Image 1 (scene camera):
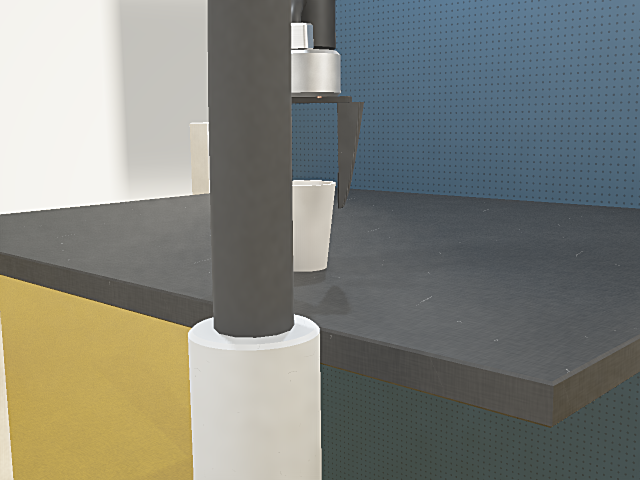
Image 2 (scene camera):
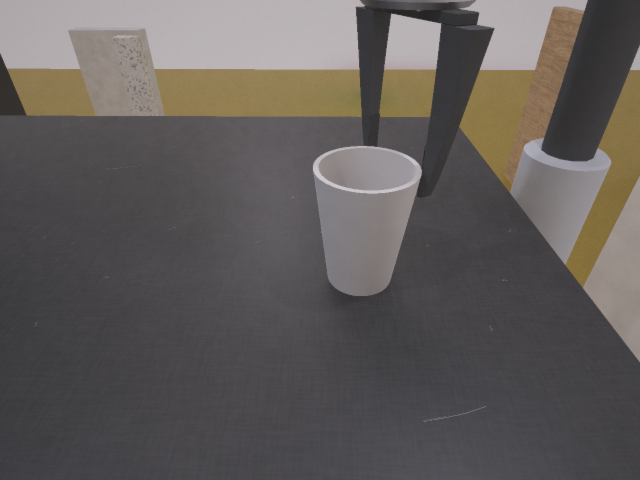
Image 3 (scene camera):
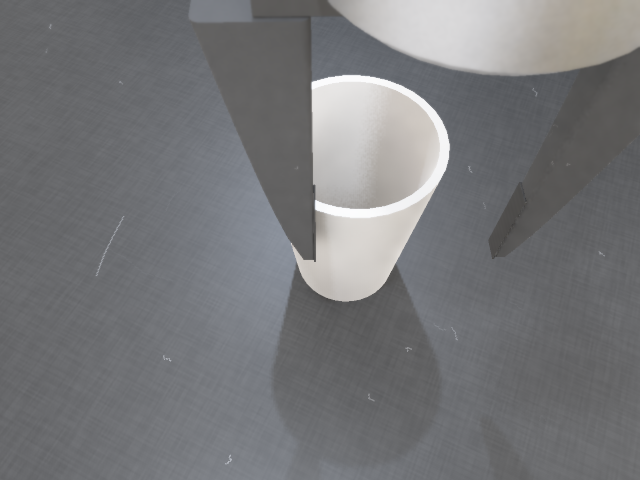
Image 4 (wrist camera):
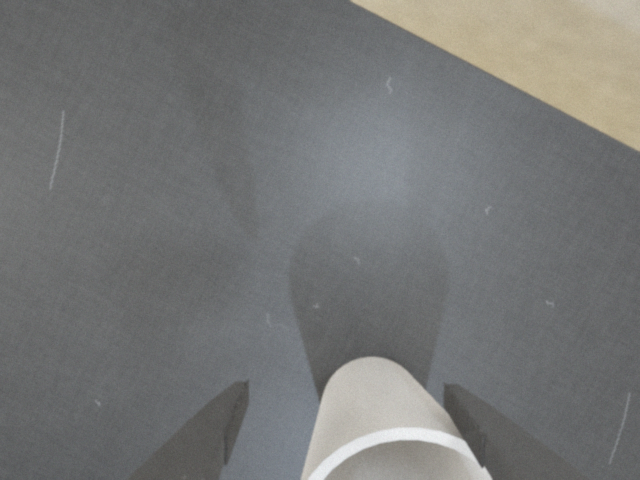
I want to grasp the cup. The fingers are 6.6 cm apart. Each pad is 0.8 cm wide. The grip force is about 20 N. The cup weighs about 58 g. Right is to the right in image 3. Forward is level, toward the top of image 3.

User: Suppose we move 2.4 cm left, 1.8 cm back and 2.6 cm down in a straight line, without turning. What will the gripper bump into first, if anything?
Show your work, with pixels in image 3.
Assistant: Path of the gripper's tip: (403, 250) to (338, 323)
Height above the table: 7.0 cm to 4.4 cm
Nothing is in the way.
Answer: Nothing
